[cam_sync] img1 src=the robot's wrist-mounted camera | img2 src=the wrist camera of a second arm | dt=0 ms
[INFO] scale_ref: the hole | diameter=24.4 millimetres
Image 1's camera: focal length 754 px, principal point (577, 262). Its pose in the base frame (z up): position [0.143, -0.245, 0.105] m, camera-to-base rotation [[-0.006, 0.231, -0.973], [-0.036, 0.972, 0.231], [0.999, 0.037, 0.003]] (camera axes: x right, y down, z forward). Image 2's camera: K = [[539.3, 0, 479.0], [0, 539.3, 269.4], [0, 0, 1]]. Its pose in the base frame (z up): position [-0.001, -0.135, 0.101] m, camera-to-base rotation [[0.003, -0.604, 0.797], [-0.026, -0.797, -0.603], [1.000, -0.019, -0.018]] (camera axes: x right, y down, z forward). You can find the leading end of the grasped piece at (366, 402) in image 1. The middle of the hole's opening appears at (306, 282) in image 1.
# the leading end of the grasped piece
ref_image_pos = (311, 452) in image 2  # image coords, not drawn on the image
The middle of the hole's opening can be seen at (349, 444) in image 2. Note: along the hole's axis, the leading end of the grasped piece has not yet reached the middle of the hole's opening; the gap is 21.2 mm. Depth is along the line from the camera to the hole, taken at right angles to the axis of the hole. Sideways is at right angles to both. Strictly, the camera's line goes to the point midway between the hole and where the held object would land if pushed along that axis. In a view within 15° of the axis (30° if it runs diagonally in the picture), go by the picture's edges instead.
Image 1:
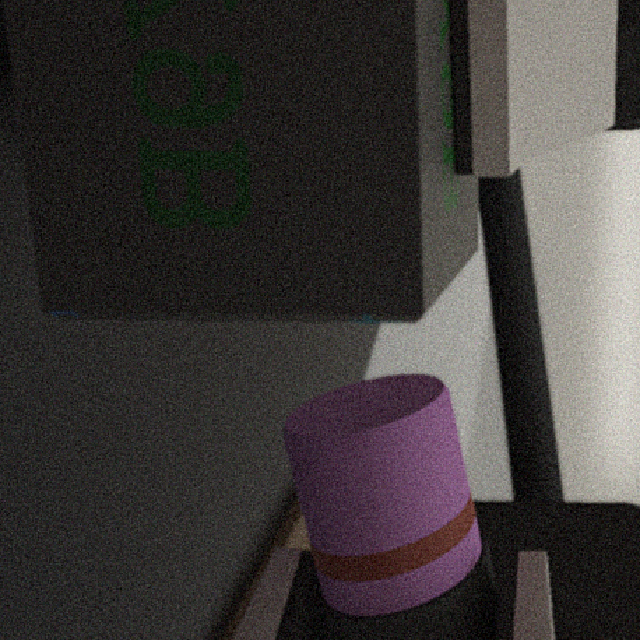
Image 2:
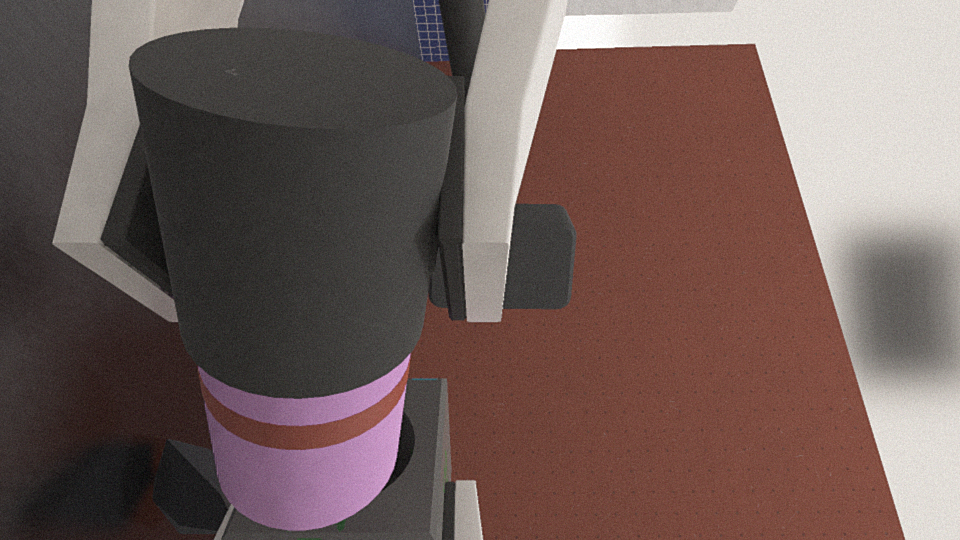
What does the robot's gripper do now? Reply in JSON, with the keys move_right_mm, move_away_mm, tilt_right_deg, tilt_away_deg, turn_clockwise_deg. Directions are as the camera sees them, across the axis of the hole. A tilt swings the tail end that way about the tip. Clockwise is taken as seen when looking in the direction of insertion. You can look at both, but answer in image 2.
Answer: {"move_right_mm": 5.9, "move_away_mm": 16.6, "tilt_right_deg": -9, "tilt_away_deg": 4, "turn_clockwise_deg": 0}

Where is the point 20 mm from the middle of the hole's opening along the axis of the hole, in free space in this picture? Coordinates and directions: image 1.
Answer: (315, 446)

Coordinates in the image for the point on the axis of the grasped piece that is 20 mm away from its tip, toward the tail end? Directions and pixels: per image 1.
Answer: (395, 529)

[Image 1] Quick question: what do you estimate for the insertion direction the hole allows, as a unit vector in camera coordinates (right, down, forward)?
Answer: [0.01, -0.98, -0.19]

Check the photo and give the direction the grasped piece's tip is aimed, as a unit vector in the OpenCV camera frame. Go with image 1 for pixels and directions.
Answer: [-0.16, -0.97, -0.19]

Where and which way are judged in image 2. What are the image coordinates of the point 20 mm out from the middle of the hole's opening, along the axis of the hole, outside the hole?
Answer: (333, 367)

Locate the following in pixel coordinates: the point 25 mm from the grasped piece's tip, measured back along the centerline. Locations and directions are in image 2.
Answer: (309, 314)

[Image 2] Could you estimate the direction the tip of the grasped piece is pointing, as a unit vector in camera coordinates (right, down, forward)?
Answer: [-0.17, 0.81, 0.56]

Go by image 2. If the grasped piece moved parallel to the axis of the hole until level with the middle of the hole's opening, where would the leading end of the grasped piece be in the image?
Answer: (334, 536)

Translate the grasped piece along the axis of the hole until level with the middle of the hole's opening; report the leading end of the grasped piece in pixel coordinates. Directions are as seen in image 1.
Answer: (360, 255)

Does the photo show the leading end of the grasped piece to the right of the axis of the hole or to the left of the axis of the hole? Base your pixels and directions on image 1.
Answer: Right

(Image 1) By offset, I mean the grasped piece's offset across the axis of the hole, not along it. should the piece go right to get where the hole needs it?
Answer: no

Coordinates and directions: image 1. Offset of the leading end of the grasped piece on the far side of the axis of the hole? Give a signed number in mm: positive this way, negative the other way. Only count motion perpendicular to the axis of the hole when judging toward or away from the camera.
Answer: 16.3
